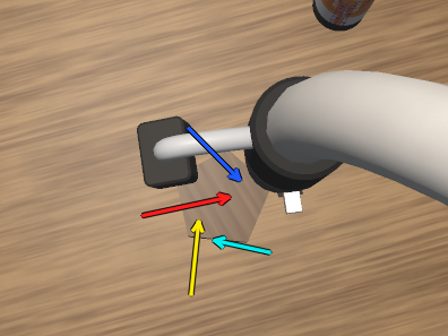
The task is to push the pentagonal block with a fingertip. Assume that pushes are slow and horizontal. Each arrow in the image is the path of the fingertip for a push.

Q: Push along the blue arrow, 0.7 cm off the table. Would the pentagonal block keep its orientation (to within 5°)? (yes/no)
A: no
